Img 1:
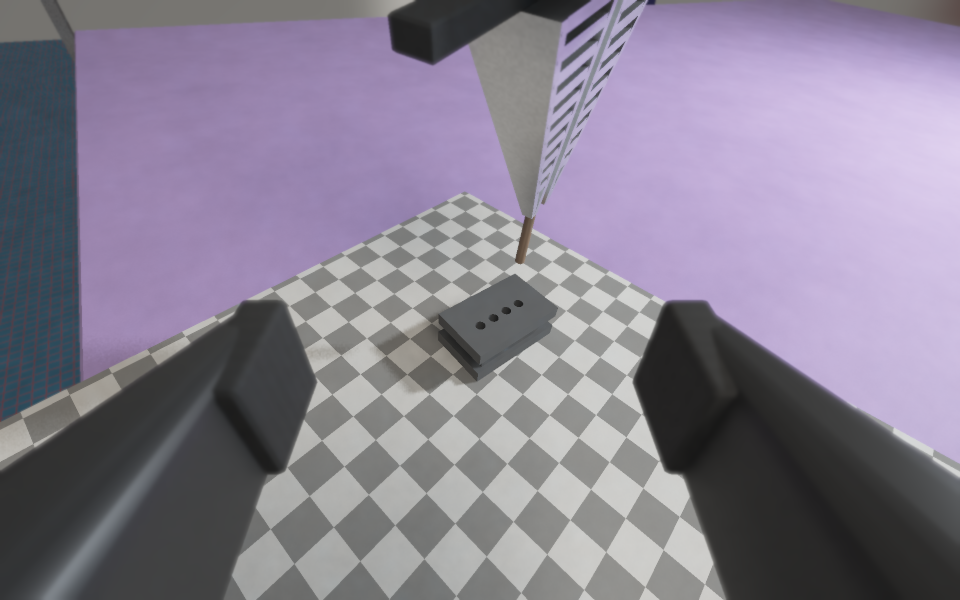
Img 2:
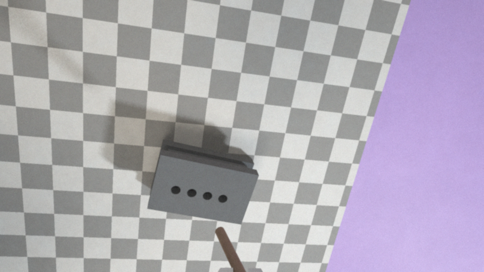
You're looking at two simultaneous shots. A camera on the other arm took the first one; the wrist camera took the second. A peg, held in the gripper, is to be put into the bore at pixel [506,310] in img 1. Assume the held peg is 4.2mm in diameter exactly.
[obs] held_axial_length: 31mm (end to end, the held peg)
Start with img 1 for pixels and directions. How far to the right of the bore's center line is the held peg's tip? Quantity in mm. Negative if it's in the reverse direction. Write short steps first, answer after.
Tip at (519, 262), bore at (506, 310)
Gap along the axis ≈ 27.5 mm
Pushed straight in, it lands at (510, 306)
Its miss has a component of 3.3 px to the right
Scale that way ≈ 2.11 px/mm
Offset = 3.3 / 2.11 = 1.6 mm
Answer: +1.6
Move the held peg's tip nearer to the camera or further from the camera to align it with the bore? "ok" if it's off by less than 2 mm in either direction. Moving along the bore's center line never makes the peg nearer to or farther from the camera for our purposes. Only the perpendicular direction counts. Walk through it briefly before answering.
Img 1: tip at (519, 262), bore at (506, 310)
Img 2: tip at (219, 230), bore at (207, 196)
Let g be the gap along the axis, d the offset away from img 1's camera, and s the offset to the right in img 1
s ≈ 1.6 mm
In img 1 it looks 21.4 mm out along the axis: 0.7 g + 0.72 d = 21.4
In img 2 it looks 3.5 mm across the axis (right is positive): 0.95 d + 0.31 s = 3.5
Solving: g = 27.3 mm, d = 3.2 mm
Answer: Nearer
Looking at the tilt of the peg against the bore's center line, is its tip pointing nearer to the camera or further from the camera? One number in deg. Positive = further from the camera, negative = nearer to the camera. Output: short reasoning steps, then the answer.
If it were straight, the peg would be seen about 51° from end-on
It's seen about 62° from end-on
Its back end leans 62 - 51 = 11° further from the camera, so its tip points nearer to the camera
Answer: -11
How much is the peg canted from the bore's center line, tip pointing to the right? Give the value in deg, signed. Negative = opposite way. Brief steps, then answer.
Tip at (519, 262)
10 mm back along its center line: (524, 241)
If it were straight, that would be at (523, 243)
The difference has a component of 0.7 px to the right
At about 2.42 px/mm, that's 0.7 / 2.42 = 0.3 mm
Its back end leans asin(0.3 / 10) = 2° that way, so its tip points to the left
Answer: -2
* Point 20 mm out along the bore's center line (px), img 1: (512, 279)
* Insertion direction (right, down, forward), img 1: [-0.08, 0.71, 0.70]
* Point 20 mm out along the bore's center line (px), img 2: (210, 219)
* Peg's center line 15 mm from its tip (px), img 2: (229, 251)
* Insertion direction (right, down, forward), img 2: [-0.15, -0.38, 0.91]
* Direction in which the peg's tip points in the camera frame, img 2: [-0.33, -0.32, 0.89]
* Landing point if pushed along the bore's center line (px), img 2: (214, 195)
